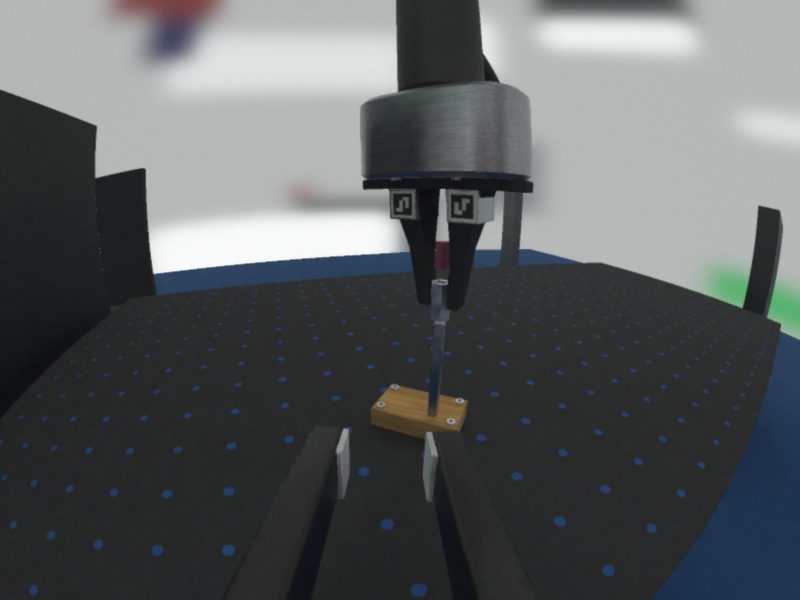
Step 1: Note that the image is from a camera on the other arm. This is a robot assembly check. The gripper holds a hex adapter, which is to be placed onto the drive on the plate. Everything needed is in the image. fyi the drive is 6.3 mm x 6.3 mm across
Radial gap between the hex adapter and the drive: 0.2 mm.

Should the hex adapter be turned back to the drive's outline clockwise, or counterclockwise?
counterclockwise
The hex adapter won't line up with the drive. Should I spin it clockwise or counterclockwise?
Spin it 11° counterclockwise.
